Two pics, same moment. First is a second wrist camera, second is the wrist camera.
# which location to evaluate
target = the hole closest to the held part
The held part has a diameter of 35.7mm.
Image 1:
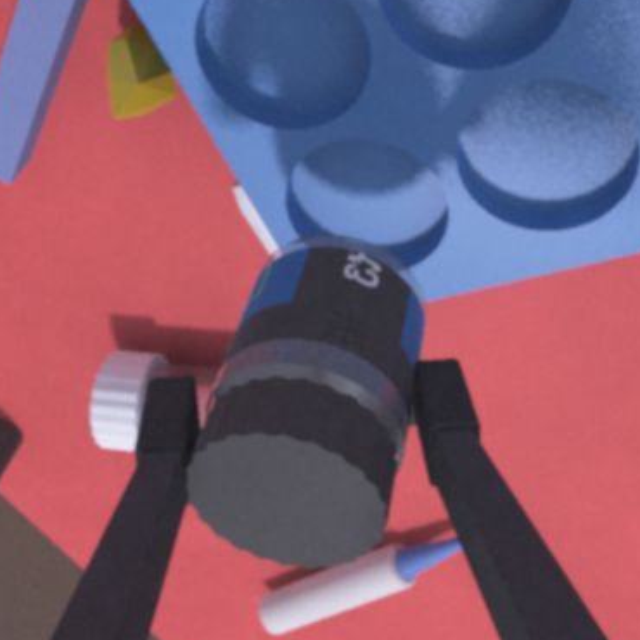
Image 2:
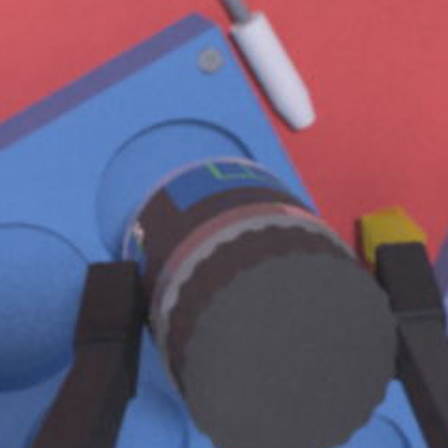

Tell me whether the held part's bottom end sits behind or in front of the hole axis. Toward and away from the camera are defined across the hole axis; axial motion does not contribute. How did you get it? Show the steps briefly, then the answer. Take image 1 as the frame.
Image 1: leading end at [341, 297], hole at [365, 209]
Image 2: leading end at [213, 243], hole at [181, 202]
Let g be the gap along the axis, d the offset away from image 1's camera, and s the offset to the right in image 1
s ≈ 0.2 mm
In image 1 it looks 18.8 mm out along the axis: 0.6 g + 0.8 d = 18.8
In image 2 it looks 9.9 mm out along the axis: 0.37 g - 0.7 d - 0.61 s = 9.9
Solving: g = 29.6 mm, d = 1.3 mm
=> behind
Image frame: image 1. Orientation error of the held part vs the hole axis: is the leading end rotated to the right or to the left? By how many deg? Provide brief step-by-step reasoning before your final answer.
Leading end at [341, 297]
50 mm back along its center line: [285, 499]
If it were straight, that would be at [285, 498]
The difference has a component of 0.8 px to the right
At about 6.14 px/mm, that's 0.8 / 6.14 = 0.1 mm
Its tail end leans asin(0.1 / 50) = 0° that way
=> 0 degrees
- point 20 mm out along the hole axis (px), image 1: [350, 263]
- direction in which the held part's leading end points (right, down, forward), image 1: [0.19, -0.56, 0.81]
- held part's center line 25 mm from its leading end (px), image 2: [247, 292]
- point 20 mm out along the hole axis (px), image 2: [202, 232]
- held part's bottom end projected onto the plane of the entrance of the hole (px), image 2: [181, 197]
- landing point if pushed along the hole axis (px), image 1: [365, 214]
